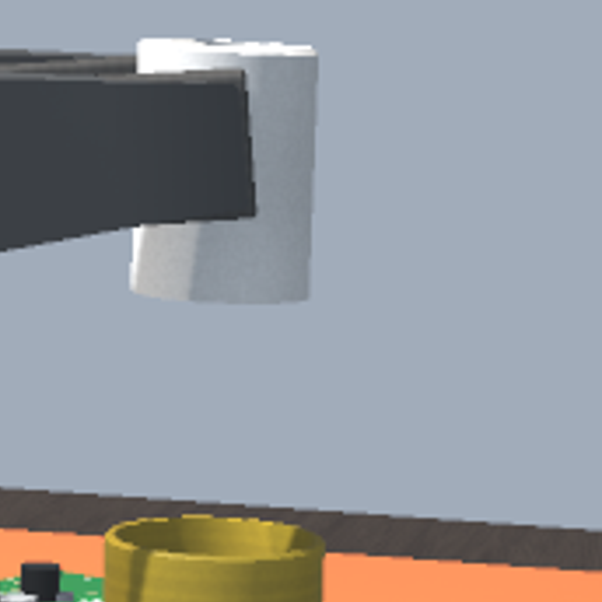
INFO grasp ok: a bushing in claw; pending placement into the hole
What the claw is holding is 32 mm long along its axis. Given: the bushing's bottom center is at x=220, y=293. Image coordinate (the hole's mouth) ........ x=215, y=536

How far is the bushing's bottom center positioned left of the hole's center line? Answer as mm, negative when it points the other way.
0

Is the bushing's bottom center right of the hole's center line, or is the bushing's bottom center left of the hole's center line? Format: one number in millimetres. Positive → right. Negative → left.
0
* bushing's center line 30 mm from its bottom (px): x=228, y=56
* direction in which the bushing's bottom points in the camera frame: [-0.06, 0.98, 0.19]
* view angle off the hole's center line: 79 deg
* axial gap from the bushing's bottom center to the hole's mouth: 32 mm
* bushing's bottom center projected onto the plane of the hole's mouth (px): x=212, y=536
